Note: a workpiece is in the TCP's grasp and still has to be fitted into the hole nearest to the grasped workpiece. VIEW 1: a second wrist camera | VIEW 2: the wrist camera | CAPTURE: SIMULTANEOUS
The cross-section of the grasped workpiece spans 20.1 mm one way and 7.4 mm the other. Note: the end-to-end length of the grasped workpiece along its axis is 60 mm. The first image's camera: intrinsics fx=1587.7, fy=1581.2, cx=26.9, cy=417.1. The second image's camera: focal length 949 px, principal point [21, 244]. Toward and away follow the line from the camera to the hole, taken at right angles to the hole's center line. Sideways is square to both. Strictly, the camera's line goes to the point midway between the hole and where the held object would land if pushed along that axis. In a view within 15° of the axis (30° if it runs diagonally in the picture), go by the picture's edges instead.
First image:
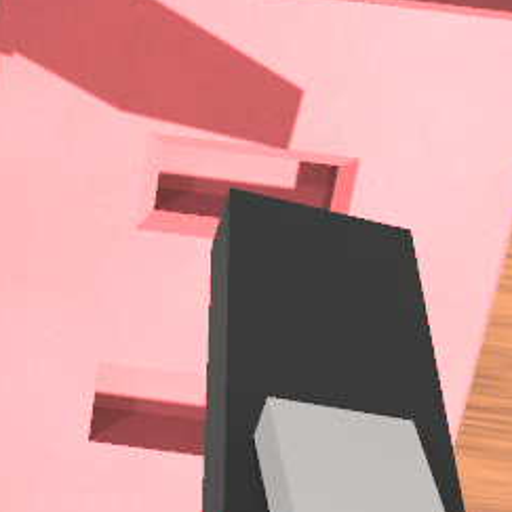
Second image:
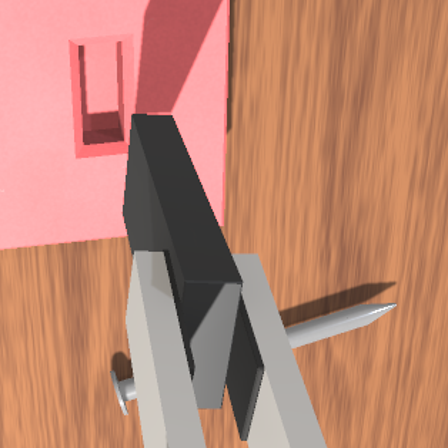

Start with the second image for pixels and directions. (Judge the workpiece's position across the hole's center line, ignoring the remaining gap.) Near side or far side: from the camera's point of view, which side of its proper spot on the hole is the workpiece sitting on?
Far side
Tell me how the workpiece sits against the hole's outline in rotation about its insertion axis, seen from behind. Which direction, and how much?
Clockwise, 7 degrees
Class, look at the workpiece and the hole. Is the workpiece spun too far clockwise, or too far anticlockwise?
clockwise
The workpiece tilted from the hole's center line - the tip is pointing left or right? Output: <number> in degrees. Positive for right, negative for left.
3
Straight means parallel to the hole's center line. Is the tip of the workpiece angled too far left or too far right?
Too far right
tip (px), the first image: [310, 237]
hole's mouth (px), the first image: [245, 194]
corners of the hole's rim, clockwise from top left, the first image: [162, 149], [340, 171], [326, 238], [152, 216]
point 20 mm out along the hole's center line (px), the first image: [248, 262]
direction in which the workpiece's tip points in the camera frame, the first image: [0.11, -0.55, 0.83]
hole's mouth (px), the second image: [103, 97]
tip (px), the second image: [146, 164]
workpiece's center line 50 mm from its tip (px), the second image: [191, 308]
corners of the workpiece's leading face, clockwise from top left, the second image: [131, 113], [172, 114], [160, 213], [122, 212]
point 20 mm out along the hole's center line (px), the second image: [119, 134]
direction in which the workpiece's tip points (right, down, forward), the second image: [-0.01, -0.47, 0.88]
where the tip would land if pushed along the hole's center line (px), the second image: [126, 123]
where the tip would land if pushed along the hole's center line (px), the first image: [300, 165]
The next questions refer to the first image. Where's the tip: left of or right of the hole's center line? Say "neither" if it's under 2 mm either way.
right
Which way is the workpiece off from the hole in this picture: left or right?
right
